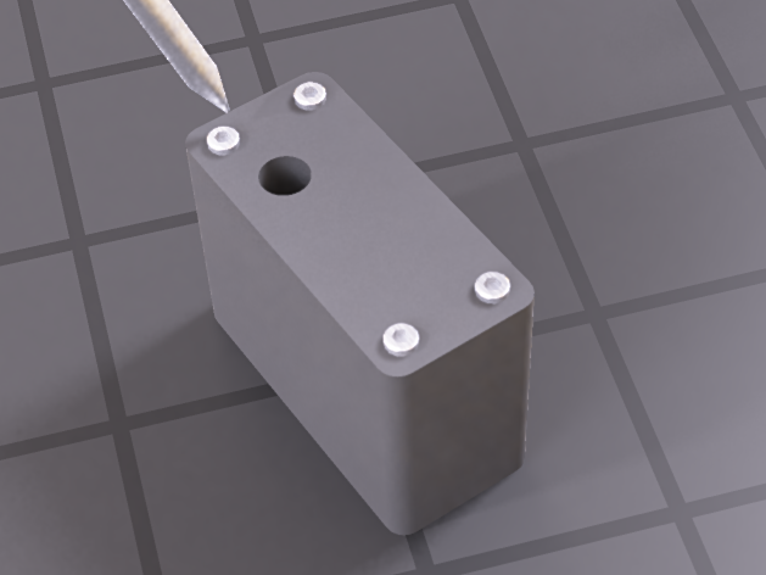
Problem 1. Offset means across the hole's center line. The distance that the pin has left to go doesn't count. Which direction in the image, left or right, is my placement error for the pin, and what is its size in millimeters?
Left, 7.8 mm
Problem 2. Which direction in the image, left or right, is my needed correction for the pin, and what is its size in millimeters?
Right, 7.8 mm
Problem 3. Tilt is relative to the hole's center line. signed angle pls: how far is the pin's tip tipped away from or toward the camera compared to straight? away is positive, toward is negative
-4°
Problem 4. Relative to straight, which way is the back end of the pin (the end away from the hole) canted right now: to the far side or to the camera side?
Far side
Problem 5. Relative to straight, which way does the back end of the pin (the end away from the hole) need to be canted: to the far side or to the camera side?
Camera side
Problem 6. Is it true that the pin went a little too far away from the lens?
Yes
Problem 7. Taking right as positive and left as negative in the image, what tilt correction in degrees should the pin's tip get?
-23°
